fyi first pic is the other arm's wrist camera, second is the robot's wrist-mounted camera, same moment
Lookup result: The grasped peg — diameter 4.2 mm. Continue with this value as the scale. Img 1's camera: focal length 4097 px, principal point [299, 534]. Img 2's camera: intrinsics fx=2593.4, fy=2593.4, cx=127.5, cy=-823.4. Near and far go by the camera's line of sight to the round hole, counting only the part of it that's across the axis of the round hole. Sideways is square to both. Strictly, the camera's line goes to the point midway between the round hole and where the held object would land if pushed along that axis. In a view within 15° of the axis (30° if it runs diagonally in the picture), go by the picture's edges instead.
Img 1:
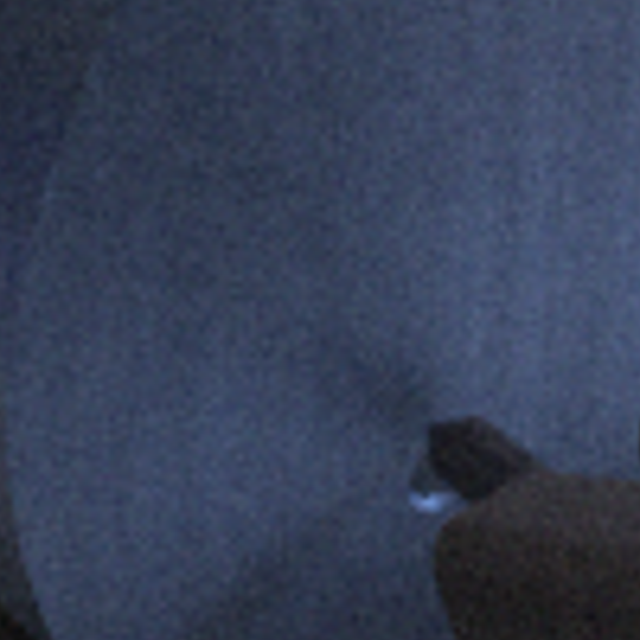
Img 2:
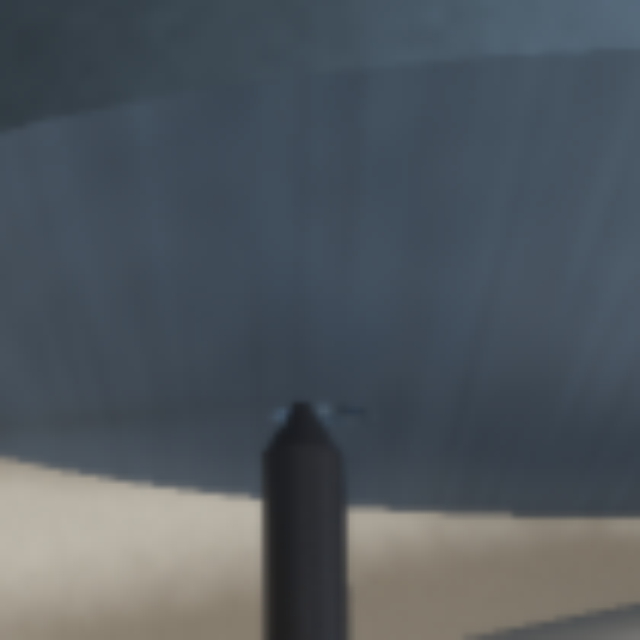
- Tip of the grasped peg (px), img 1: [433, 429]
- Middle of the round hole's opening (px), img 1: [447, 468]
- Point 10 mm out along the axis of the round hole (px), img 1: [562, 570]
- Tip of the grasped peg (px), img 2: [301, 404]
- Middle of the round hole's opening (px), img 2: [324, 416]
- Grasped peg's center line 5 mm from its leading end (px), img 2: [304, 511]
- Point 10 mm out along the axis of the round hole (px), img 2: [329, 635]
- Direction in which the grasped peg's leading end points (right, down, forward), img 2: [0.02, -0.74, 0.67]
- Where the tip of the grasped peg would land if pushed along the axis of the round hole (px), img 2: [301, 400]
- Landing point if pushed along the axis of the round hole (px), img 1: [431, 427]
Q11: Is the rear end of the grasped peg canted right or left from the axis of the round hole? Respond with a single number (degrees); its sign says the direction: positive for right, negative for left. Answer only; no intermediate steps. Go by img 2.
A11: 0
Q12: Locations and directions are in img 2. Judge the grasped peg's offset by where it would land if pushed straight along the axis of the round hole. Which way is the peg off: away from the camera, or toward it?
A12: toward
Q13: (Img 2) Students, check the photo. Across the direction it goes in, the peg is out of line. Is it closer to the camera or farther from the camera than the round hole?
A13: Closer
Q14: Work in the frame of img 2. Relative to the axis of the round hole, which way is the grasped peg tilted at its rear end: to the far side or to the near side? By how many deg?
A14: Near side, 6 degrees
